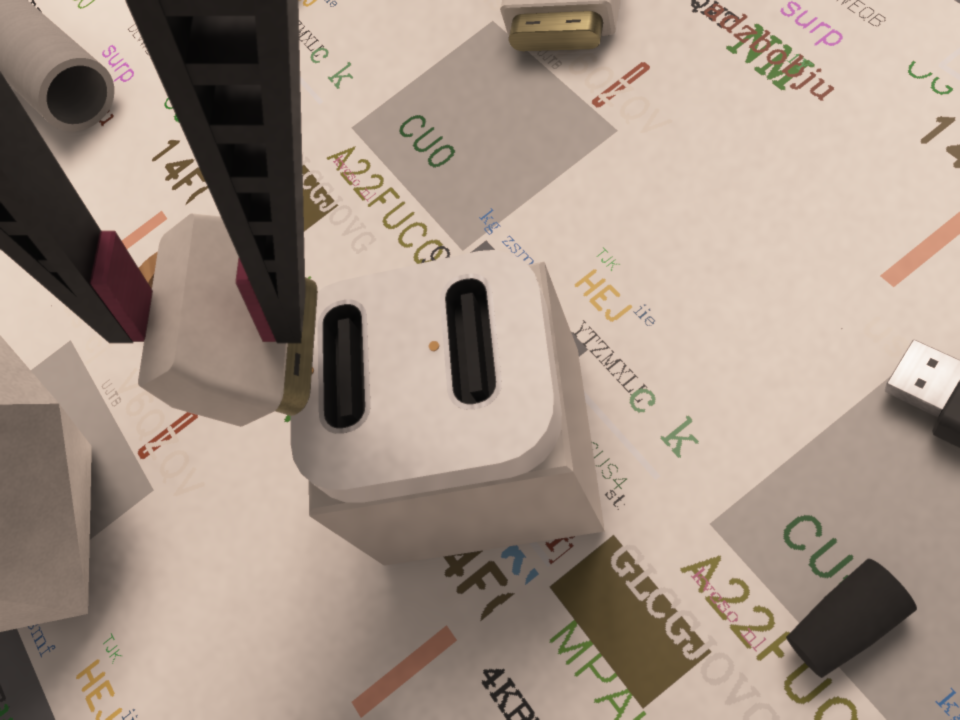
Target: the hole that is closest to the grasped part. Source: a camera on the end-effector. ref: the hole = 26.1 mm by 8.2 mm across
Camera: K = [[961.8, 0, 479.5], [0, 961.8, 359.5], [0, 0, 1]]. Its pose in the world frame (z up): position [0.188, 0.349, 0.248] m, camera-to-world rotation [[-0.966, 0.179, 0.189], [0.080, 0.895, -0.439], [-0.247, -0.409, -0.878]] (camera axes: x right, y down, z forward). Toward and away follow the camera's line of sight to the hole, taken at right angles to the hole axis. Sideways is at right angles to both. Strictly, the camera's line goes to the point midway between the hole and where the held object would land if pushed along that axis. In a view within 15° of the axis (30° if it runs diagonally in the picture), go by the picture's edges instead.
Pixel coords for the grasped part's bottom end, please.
(302, 346)
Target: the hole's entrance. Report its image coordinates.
(343, 364)
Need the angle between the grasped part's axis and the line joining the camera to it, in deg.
60°
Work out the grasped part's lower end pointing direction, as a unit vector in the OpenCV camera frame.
[0.71, 0.29, 0.64]
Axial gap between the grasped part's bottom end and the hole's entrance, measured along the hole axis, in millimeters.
15.3 mm
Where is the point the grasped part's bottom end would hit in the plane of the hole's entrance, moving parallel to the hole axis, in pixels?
(335, 381)
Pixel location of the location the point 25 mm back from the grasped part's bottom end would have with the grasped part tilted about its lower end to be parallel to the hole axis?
(234, 277)
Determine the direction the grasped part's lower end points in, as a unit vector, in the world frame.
[-0.52, 0.03, -0.86]
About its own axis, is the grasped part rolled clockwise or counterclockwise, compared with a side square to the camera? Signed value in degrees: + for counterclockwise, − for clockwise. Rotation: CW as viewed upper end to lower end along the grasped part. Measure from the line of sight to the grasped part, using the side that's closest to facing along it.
29
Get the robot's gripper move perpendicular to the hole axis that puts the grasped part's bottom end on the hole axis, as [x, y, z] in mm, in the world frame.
[-1.6, -3.2, 0.0]
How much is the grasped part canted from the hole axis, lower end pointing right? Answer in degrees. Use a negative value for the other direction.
23
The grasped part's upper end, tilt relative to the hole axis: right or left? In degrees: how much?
Left, 23°
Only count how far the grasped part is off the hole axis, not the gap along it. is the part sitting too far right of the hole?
no
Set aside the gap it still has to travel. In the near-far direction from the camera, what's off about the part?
It's too near the camera.
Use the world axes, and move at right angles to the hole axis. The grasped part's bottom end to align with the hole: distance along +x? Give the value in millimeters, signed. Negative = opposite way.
-1.6
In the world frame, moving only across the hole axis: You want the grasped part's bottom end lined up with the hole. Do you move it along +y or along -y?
-y
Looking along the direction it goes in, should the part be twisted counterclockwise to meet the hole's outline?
Yes.
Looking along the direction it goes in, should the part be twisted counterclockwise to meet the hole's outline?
Yes.
